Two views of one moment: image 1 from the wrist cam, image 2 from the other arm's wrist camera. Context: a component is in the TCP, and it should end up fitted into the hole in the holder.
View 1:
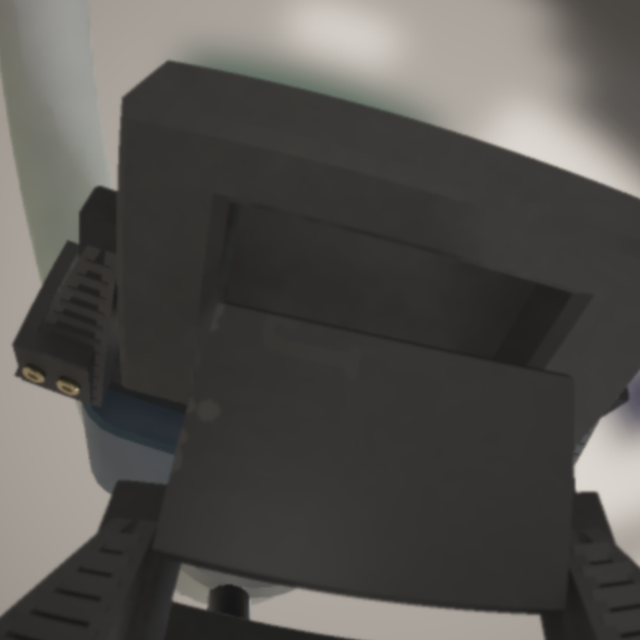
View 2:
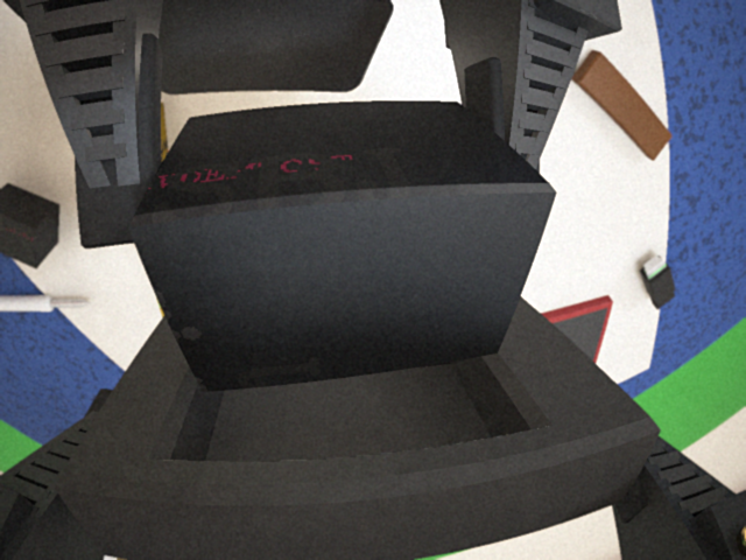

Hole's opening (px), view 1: [374, 350]
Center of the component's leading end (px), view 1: [380, 381]
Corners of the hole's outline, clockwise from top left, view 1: [226, 209], [576, 301], [477, 446], [203, 388]
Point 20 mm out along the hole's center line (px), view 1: [369, 458]
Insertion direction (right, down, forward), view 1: [0.04, -0.65, 0.76]
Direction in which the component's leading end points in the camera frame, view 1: [0.15, -0.87, 0.48]
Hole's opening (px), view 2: [344, 367]
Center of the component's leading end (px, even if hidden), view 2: [341, 305]
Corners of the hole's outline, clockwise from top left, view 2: [217, 325], [455, 310], [534, 419], [165, 449]
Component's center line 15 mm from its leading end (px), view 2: [339, 229]
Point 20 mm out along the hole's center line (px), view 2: [339, 250]
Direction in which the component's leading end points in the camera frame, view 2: [-0.03, 0.74, 0.67]
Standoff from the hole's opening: 10 mm
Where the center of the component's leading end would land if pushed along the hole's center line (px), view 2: [343, 356]
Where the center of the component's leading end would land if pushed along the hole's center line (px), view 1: [382, 333]

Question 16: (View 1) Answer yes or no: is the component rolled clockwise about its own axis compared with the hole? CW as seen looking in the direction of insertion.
No

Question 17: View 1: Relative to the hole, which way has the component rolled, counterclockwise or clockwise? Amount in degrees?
3.5° counterclockwise

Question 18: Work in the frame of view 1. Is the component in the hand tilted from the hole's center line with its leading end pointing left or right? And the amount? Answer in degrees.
5.8° right

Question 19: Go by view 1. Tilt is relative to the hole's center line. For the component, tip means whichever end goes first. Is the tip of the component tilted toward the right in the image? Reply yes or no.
yes

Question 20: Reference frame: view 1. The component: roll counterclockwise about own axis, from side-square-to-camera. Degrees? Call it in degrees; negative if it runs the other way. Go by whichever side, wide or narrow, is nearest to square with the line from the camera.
-8.3

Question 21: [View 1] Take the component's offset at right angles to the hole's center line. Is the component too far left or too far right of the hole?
right

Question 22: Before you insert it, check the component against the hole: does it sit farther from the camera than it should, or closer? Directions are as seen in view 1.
Closer

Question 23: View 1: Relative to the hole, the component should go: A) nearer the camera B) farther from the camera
B

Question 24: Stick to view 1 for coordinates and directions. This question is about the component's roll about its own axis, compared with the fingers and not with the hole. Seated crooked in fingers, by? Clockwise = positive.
+9.0°

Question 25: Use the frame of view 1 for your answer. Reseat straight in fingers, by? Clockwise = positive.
-9.0°

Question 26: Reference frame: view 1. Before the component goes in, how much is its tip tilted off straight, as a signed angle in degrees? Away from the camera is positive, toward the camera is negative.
-20.5°

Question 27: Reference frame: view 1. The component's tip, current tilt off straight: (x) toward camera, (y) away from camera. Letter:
x
